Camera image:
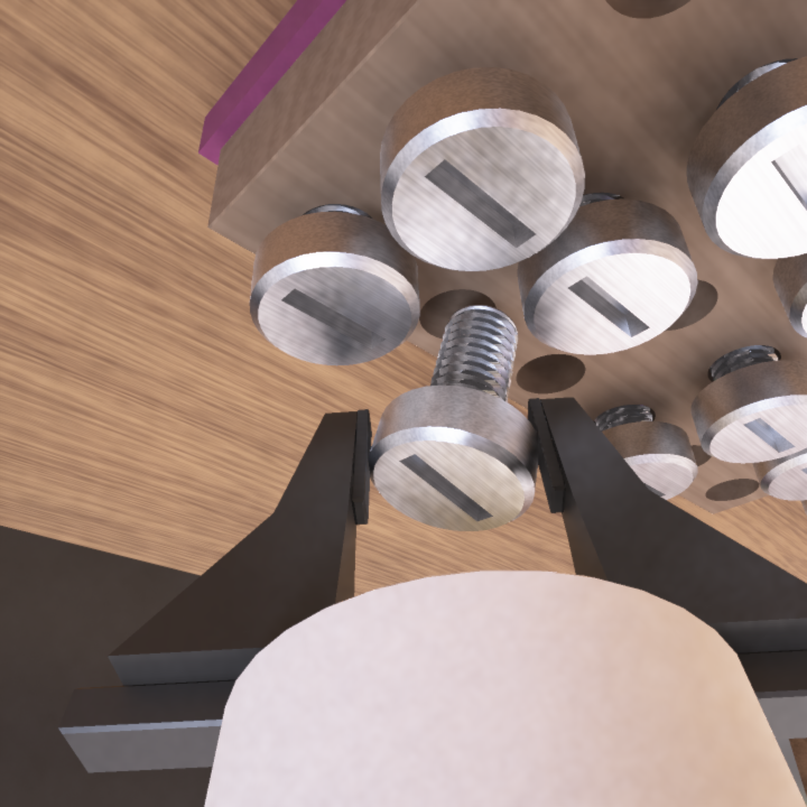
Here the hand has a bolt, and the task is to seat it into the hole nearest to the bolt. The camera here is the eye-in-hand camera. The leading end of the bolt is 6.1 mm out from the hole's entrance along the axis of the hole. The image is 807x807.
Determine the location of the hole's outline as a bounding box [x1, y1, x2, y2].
[419, 289, 496, 340]
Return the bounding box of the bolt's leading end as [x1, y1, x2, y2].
[449, 305, 515, 355]
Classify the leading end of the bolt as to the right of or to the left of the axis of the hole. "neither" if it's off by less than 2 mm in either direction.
right
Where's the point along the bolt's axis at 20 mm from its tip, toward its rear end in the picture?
[467, 398]
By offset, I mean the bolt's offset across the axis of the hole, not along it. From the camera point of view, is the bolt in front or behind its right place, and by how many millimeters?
In front, 1.3 mm
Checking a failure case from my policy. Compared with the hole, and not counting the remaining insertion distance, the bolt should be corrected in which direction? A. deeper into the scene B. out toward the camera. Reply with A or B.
A
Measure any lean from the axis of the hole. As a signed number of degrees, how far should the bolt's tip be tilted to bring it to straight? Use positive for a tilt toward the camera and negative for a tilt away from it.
+10°
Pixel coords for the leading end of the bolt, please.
[482, 330]
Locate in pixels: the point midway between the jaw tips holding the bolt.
[448, 415]
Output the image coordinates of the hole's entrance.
[458, 315]
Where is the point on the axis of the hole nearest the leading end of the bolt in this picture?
[460, 337]
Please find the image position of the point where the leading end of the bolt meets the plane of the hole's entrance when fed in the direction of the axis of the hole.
[479, 309]
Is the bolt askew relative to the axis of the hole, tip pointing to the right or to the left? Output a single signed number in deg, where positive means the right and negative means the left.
+13
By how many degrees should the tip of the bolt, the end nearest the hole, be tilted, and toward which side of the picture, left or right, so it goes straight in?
13° to the left
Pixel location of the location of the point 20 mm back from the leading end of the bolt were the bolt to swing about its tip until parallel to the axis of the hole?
[492, 408]
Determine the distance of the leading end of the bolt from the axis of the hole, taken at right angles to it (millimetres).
5.1
